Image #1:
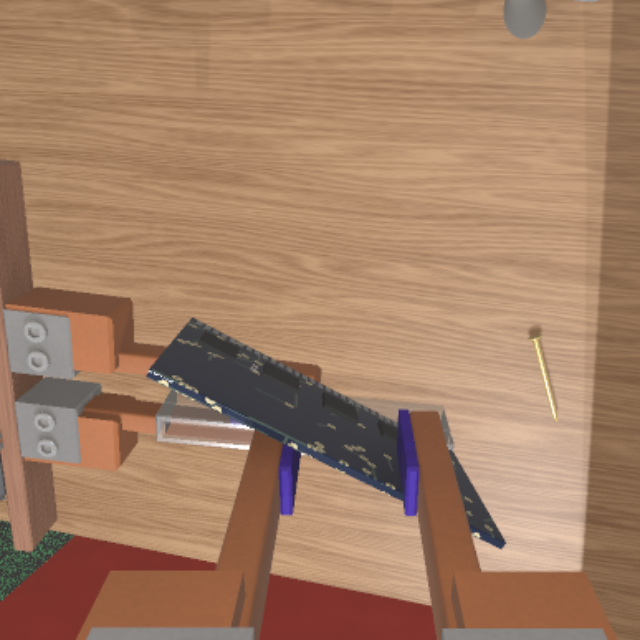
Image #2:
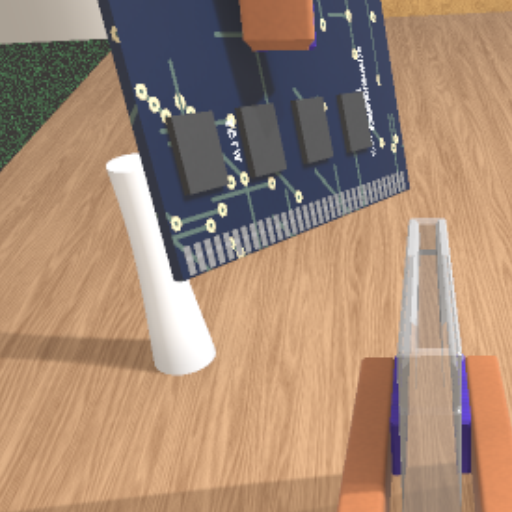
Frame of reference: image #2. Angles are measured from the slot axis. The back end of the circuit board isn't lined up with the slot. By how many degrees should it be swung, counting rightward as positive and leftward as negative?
+7°

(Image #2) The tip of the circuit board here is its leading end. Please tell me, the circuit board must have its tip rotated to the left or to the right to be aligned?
To the left.

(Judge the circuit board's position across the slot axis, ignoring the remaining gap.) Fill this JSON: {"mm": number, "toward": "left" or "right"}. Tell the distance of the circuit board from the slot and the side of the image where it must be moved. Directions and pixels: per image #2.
{"mm": 17, "toward": "right"}

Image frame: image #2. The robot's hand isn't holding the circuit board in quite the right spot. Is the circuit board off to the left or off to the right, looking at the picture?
It's off to the left.

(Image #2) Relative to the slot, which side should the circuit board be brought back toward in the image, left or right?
Right

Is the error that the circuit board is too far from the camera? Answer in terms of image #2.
Yes

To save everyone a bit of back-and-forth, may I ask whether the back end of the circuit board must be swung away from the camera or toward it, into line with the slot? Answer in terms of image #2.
Toward

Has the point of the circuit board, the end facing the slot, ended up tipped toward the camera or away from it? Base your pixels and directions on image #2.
Toward the camera
